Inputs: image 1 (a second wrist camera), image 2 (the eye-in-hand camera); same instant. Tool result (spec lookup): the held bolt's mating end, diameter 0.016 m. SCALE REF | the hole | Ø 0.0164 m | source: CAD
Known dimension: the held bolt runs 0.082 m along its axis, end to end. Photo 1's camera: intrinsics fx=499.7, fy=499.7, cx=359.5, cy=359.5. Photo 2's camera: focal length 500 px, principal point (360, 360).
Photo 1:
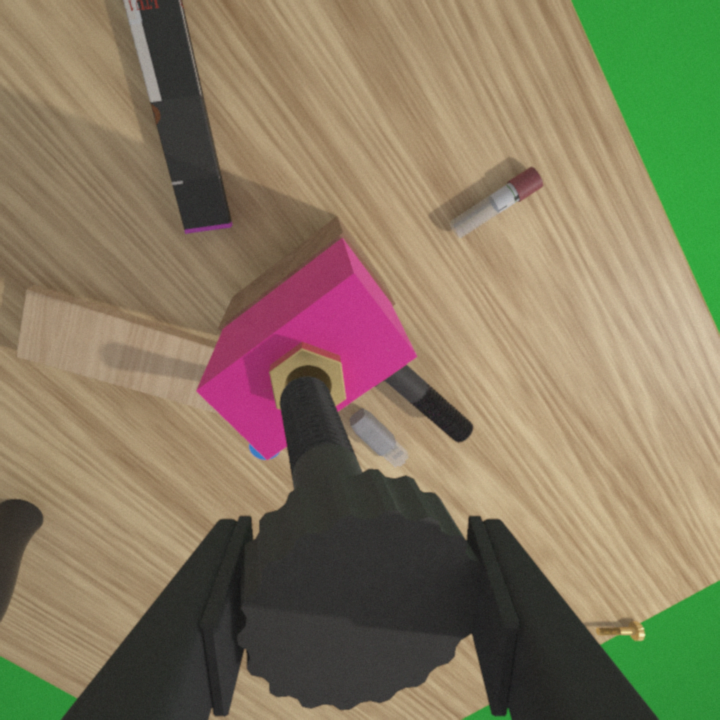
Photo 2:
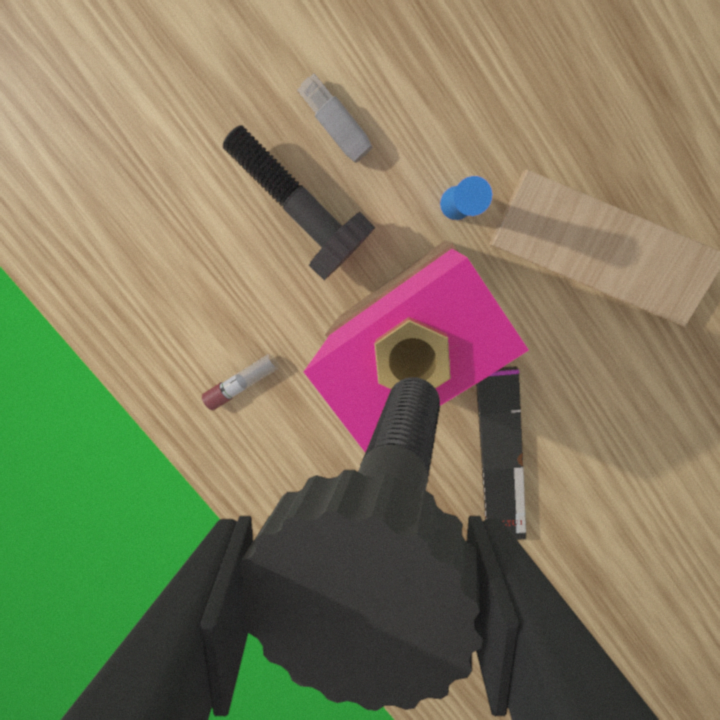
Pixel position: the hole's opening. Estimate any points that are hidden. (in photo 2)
(412, 361)

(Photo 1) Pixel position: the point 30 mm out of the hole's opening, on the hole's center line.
(308, 433)

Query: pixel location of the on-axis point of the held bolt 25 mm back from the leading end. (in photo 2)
(403, 439)

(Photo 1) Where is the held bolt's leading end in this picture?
(305, 399)

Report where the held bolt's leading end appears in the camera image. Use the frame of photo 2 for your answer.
(414, 400)

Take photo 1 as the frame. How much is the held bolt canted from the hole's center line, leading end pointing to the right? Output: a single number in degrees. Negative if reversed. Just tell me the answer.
-7

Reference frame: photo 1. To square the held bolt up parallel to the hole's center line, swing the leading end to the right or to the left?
Right

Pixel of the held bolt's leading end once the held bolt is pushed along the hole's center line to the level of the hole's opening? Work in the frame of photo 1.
(305, 369)

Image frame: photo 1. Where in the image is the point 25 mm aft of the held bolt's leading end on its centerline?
(316, 438)

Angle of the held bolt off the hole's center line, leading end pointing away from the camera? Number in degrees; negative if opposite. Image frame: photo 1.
5

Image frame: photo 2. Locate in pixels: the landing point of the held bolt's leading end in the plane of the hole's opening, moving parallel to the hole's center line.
(413, 379)

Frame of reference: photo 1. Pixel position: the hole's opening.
(308, 386)

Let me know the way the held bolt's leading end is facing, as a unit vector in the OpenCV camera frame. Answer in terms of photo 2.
[0.21, -0.33, 0.92]

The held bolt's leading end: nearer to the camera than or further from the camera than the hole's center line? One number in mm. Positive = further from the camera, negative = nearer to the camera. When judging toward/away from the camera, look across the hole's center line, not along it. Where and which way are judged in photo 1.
-6.4

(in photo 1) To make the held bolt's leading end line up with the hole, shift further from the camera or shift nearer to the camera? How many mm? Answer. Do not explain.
6.4 mm further
